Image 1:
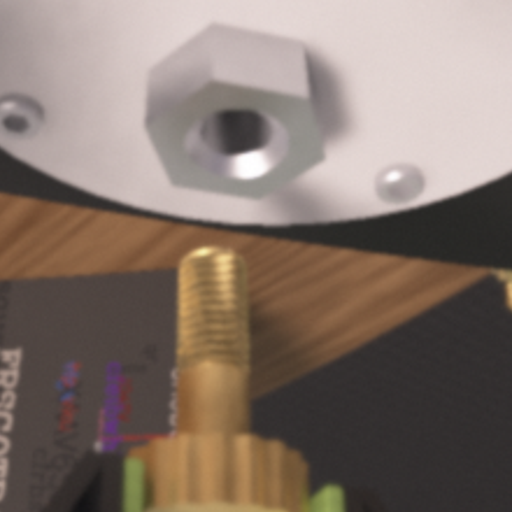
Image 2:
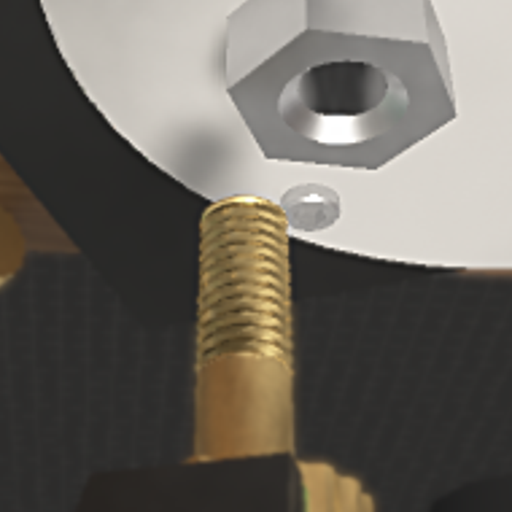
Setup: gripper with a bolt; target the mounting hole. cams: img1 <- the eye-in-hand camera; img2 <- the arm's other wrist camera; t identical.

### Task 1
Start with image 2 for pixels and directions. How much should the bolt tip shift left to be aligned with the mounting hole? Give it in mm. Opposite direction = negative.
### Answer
-9.4

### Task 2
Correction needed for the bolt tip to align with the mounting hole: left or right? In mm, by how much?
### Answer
9.4 mm right

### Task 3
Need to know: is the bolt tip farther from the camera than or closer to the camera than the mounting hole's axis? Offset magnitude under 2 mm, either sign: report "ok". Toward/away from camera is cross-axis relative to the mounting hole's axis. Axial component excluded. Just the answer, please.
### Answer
Farther

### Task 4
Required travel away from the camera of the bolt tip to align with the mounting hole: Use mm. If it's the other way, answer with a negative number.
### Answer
-2.6
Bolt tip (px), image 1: [212, 265]
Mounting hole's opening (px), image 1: [237, 144]
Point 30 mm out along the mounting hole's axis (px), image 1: [241, 374]
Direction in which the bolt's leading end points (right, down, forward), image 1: [0.00, -0.70, 0.71]
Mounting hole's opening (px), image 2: [343, 103]
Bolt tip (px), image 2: [244, 218]
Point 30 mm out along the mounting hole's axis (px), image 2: [365, 408]
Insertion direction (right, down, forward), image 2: [0.00, -0.70, 0.71]
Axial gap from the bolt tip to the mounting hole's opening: 10.7 mm
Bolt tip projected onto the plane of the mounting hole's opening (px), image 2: [244, 124]
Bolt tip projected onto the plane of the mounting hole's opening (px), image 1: [212, 194]
